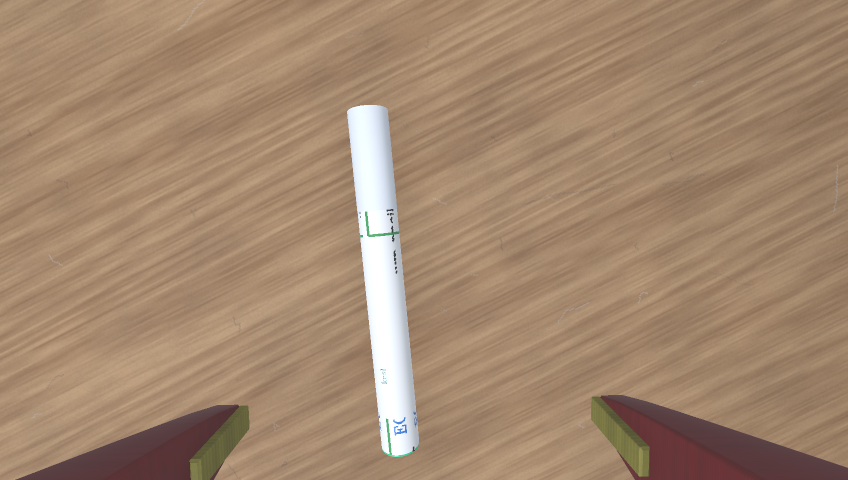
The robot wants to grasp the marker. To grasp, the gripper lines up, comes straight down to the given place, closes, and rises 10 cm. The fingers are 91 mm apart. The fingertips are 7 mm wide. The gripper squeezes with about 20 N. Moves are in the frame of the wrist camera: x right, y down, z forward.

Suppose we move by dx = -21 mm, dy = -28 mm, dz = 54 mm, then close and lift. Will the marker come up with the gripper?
Yes
